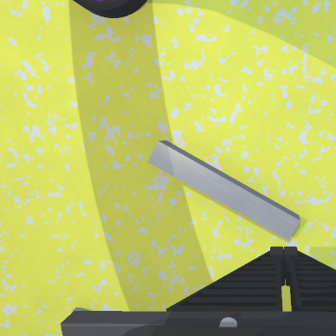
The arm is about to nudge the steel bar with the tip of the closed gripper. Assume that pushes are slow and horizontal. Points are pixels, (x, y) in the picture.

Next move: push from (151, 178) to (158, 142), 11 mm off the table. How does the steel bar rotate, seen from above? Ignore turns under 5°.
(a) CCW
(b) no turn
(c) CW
c
